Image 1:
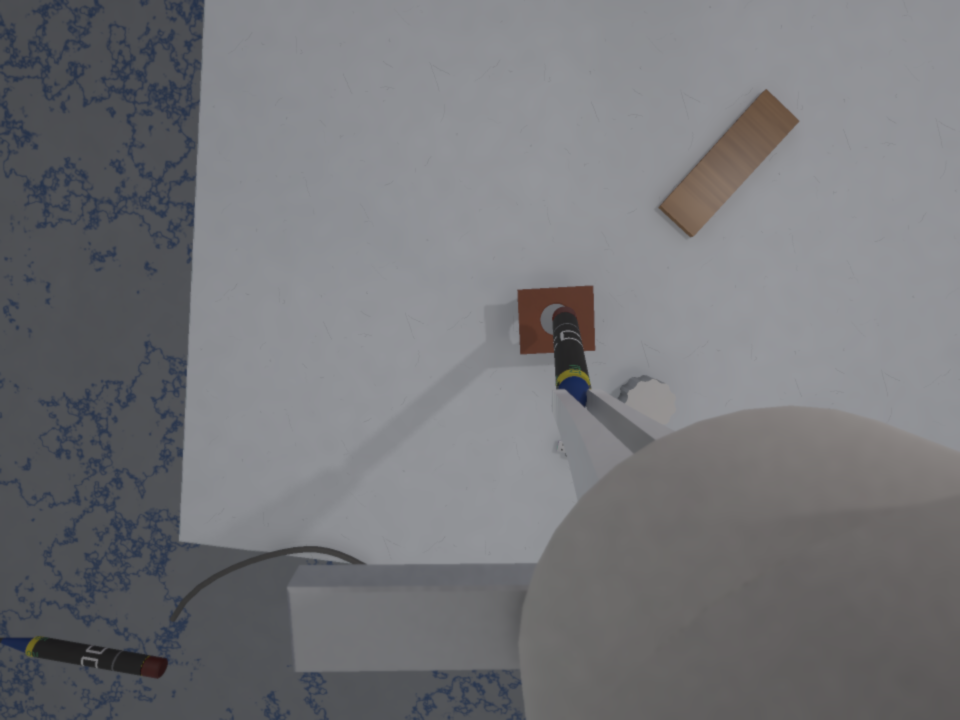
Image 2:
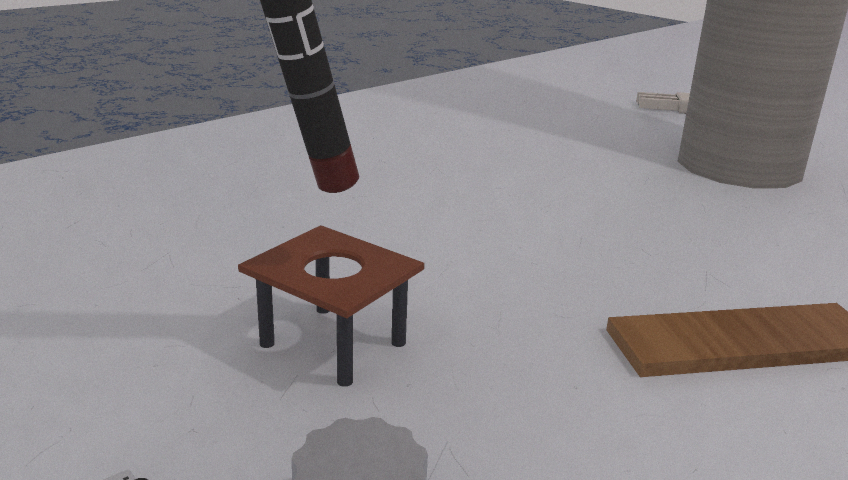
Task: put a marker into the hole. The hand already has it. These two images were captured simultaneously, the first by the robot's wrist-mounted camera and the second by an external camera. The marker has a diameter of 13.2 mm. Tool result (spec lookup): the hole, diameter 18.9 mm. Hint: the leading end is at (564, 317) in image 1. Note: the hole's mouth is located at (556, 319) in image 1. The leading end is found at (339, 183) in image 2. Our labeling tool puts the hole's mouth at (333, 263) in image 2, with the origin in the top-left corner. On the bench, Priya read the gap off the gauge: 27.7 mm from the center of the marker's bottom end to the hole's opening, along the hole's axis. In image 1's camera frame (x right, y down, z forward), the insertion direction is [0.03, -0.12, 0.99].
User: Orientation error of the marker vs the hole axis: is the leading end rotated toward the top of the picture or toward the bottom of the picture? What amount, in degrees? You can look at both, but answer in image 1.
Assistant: 15 degrees up

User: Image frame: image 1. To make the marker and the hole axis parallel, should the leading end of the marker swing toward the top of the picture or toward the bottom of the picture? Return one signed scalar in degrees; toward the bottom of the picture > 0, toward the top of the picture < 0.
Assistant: 15

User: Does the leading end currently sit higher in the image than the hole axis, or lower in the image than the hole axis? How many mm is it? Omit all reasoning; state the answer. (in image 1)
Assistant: 2 mm higher

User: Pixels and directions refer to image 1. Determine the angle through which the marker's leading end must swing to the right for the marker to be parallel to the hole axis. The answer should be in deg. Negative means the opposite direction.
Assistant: -4

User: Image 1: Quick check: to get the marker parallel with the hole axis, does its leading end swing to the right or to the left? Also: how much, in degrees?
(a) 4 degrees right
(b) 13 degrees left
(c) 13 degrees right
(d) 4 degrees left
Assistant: d
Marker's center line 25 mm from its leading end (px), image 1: (566, 331)
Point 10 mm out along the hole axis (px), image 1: (558, 320)
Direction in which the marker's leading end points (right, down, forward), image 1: [0.11, -0.38, 0.92]
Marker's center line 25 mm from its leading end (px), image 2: (318, 110)
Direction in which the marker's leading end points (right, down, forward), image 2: [0.18, 0.81, 0.56]
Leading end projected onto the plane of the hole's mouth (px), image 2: (339, 262)
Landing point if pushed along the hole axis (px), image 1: (558, 316)

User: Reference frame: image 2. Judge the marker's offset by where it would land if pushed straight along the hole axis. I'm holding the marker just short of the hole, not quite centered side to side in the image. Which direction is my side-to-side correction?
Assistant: Leftward.

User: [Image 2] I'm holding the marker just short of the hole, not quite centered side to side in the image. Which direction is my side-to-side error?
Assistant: Rightward.

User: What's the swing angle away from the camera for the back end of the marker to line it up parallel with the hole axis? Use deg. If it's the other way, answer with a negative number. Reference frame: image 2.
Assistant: 8

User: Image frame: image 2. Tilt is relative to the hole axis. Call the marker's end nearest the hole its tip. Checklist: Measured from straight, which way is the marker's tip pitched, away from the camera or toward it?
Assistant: The tip is pitched 8° away from the camera.

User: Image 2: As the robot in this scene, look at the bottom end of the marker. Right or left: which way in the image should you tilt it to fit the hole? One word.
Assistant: left

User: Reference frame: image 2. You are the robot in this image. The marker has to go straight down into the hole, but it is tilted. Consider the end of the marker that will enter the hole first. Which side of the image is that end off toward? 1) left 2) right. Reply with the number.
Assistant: 2
